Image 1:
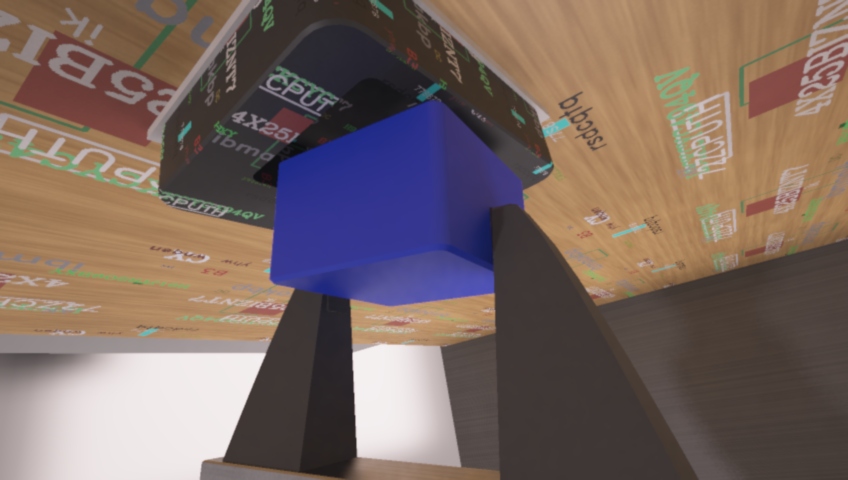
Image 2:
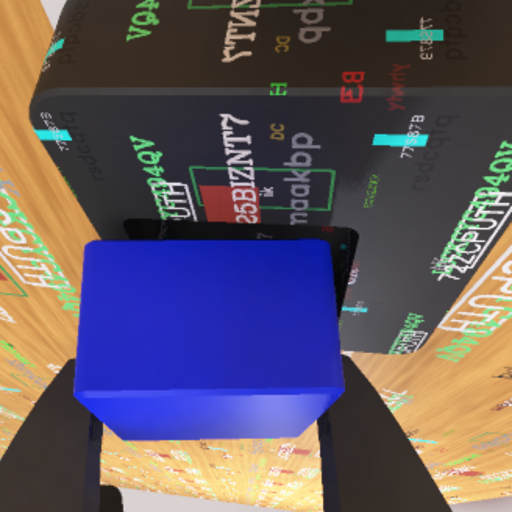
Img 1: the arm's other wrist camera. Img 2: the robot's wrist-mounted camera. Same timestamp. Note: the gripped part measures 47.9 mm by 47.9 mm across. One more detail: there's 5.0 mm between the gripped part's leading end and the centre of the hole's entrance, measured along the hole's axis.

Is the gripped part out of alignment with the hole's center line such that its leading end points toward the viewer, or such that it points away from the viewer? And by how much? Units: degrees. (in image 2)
0°
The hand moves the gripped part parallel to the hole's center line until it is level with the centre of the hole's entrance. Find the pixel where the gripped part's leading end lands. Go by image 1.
[404, 156]
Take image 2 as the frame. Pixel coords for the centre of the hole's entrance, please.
[245, 283]
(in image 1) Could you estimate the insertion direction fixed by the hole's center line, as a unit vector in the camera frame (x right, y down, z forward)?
[-0.16, -0.91, 0.37]
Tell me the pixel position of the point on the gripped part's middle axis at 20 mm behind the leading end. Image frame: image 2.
[210, 373]
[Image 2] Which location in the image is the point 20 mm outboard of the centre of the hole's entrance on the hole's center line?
[234, 359]
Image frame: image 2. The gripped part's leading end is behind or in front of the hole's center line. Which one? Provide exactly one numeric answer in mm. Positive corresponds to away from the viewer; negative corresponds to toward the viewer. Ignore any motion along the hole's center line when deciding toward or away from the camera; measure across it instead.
-1.9
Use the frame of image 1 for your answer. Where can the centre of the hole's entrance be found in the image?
[376, 165]
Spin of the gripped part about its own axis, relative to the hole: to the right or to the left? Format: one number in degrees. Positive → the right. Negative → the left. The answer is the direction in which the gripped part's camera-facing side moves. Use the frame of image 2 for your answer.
8
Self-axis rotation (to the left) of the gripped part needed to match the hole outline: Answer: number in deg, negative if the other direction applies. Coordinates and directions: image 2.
8
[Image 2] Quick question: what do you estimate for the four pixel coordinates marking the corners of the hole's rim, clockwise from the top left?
[118, 217], [361, 227], [336, 330], [171, 318]
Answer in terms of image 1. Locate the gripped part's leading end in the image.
[407, 171]
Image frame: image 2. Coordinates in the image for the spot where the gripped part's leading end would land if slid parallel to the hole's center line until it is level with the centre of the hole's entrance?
[211, 274]
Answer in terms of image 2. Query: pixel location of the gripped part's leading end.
[208, 292]
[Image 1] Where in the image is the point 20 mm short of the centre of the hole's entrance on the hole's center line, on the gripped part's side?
[385, 230]
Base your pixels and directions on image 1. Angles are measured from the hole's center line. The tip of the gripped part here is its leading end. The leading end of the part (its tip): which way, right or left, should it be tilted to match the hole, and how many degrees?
Left, 8°
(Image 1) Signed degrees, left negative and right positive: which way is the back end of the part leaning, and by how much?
-8°
